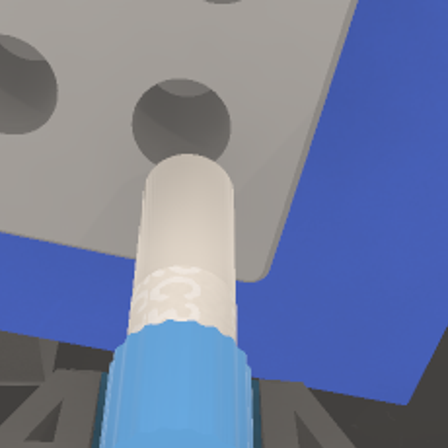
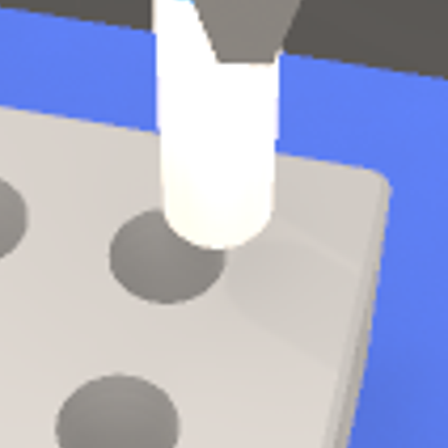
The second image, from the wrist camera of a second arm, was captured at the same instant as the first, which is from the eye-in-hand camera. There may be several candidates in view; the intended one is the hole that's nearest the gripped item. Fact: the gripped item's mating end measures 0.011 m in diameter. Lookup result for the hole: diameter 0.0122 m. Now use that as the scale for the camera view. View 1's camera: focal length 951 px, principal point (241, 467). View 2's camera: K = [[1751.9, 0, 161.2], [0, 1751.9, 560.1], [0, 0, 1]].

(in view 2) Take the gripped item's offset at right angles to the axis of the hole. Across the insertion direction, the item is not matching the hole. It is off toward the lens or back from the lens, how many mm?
Back from the lens, 1 mm.

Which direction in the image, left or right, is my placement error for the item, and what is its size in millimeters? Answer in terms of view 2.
Right, 5 mm

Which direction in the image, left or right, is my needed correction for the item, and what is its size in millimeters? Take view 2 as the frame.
Left, 5 mm
